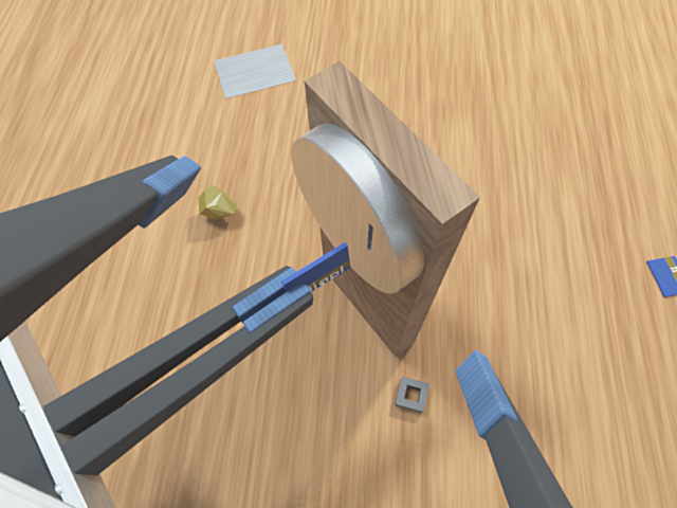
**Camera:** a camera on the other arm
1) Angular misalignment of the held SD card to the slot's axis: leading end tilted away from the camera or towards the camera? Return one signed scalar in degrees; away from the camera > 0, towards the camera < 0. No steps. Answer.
-5

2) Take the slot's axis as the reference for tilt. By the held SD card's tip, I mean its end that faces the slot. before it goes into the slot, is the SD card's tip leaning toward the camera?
yes

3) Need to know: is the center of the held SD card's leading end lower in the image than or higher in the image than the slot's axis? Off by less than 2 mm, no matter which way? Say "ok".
ok

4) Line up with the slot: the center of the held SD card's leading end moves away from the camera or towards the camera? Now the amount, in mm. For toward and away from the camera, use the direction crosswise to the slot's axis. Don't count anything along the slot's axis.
towards, 1.7 mm
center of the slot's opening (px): (369, 238)
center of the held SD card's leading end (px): (348, 255)
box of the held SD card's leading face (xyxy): [345, 241, 351, 267]
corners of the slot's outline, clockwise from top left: (369, 222), (373, 227), (370, 253), (366, 248)
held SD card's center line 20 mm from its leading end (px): (310, 278)
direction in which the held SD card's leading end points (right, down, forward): [0.84, -0.52, 0.17]
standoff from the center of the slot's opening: 12.2 mm
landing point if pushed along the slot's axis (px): (369, 240)
